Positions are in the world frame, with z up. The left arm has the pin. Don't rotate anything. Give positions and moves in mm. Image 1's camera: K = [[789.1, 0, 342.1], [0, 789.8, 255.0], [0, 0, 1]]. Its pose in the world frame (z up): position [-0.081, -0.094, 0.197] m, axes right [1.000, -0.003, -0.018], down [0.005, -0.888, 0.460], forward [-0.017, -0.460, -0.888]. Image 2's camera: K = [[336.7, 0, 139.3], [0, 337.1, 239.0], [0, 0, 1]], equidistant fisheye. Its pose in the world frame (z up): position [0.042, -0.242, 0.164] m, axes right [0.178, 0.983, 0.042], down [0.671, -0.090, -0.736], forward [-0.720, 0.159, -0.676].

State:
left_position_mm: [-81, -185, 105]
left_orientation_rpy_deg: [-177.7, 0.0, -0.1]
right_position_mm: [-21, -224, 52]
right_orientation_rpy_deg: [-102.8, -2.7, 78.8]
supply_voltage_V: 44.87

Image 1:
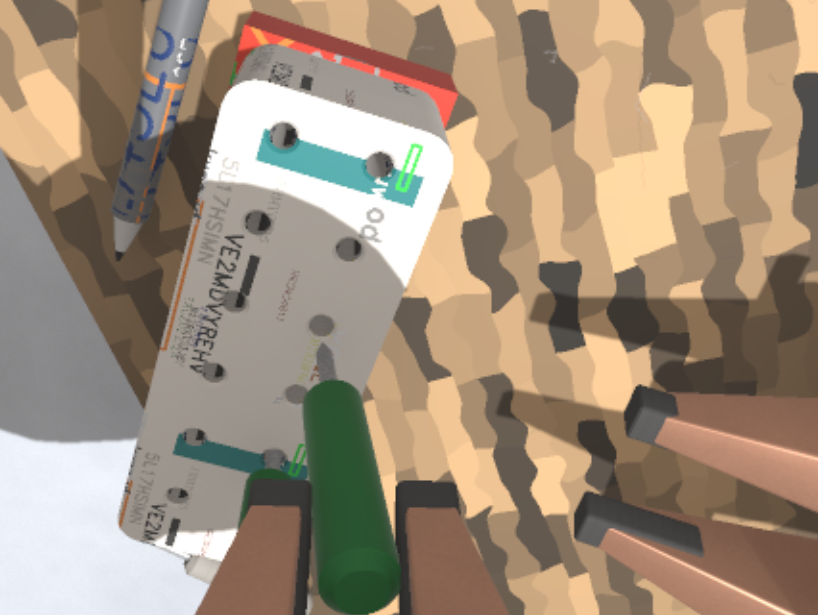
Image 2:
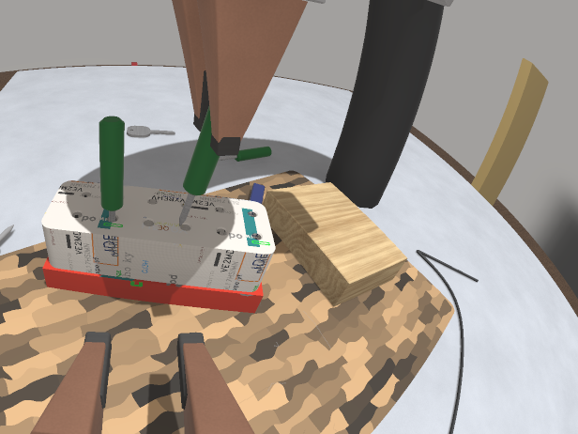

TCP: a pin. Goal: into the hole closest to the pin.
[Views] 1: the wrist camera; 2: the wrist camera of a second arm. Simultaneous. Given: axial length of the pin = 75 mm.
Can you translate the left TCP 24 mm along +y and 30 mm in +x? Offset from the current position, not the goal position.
[30, 24, 0]
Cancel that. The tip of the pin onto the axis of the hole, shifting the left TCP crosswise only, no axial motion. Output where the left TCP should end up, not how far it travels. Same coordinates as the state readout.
[-81, -182, 105]
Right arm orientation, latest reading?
[-102.8, -2.7, 78.8]
